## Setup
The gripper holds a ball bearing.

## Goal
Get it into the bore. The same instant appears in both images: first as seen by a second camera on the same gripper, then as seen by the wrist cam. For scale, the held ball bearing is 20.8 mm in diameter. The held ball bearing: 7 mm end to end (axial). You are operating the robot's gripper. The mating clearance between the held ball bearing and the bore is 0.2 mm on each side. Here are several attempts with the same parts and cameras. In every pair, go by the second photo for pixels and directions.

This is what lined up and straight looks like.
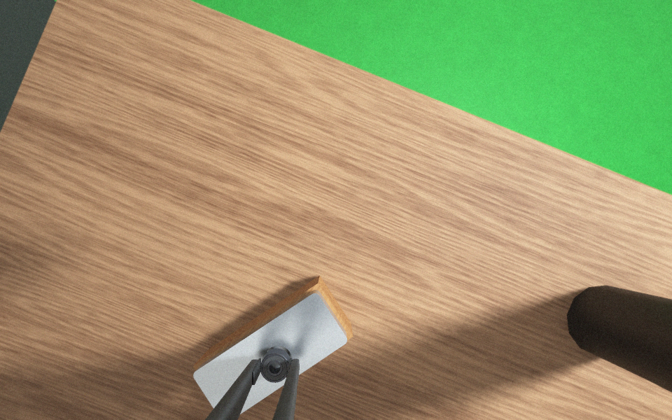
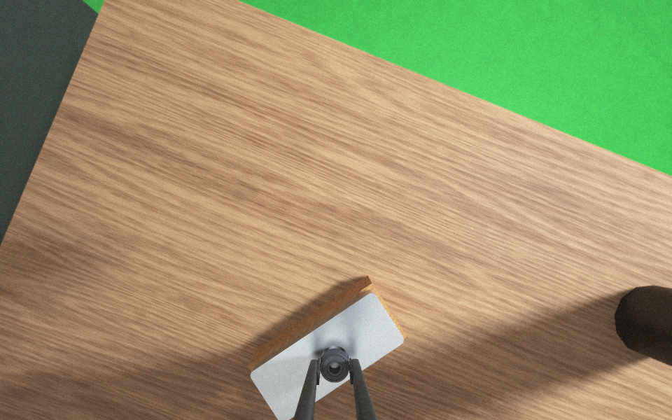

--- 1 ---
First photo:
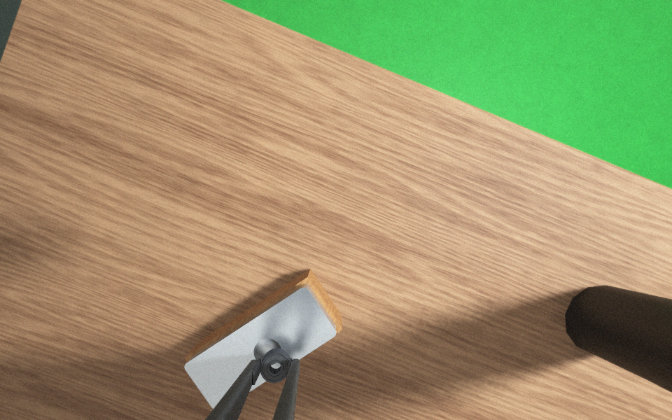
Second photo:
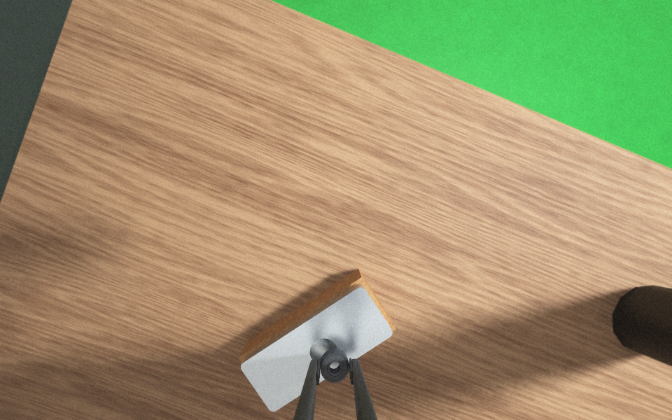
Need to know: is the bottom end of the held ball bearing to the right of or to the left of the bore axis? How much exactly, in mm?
right, 7.9 mm

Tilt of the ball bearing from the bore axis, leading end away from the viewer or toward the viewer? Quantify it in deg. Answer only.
away, 7°

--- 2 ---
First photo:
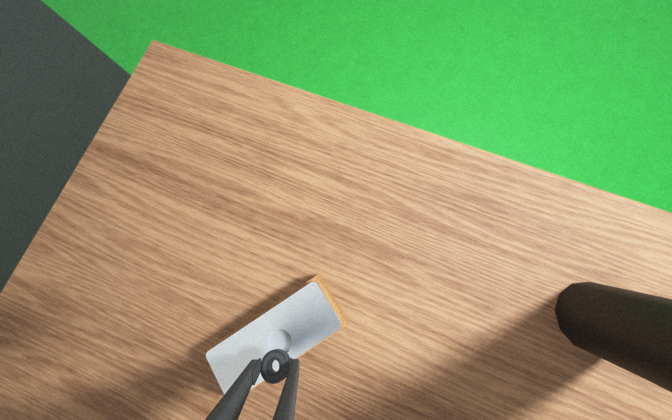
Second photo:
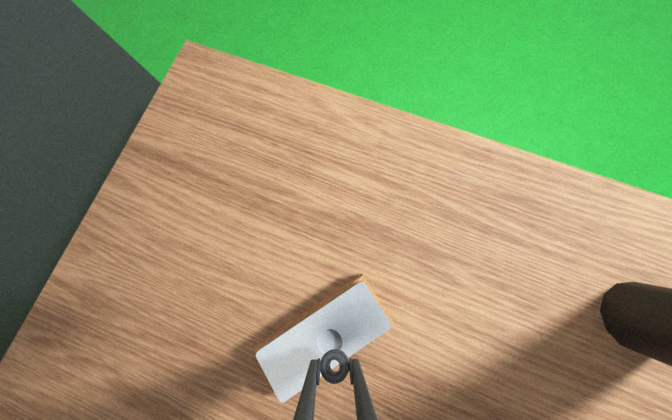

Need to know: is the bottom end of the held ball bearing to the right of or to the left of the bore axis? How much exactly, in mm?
right, 7.6 mm

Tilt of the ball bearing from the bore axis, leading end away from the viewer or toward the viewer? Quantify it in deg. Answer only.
away, 13°

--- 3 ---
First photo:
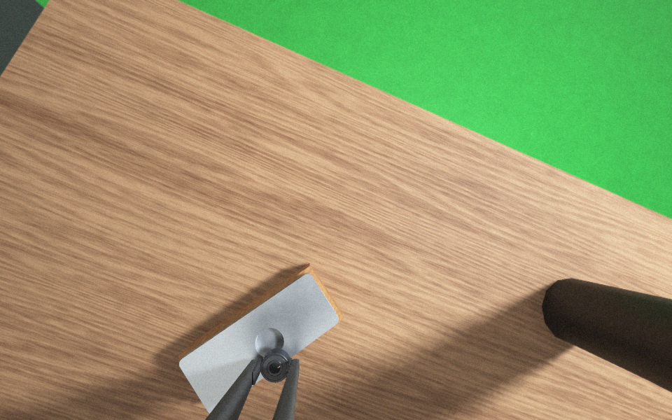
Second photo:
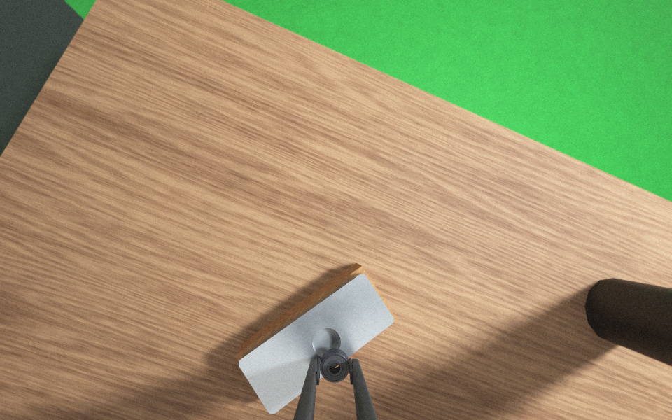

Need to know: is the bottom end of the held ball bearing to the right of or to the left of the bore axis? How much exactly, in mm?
right, 3.1 mm

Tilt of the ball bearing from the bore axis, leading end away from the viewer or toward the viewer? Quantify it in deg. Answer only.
toward, 4°

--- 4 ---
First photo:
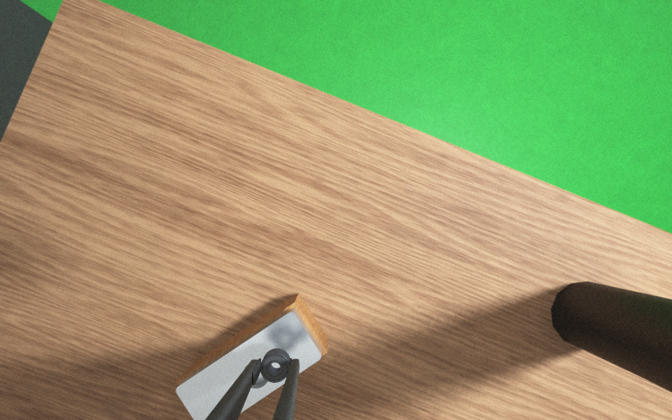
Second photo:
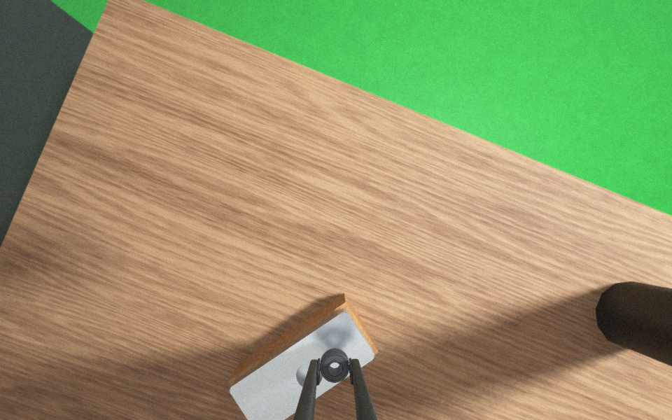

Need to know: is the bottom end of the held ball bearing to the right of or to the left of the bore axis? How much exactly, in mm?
right, 18.6 mm

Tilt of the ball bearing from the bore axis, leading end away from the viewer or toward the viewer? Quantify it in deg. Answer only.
0°

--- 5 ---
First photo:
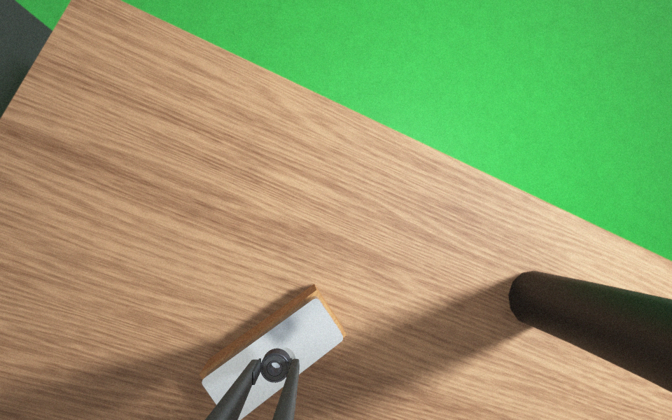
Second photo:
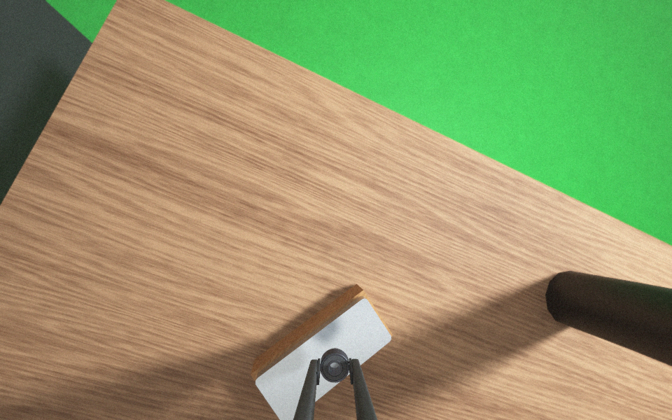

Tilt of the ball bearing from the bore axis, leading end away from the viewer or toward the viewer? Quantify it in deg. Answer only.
0°
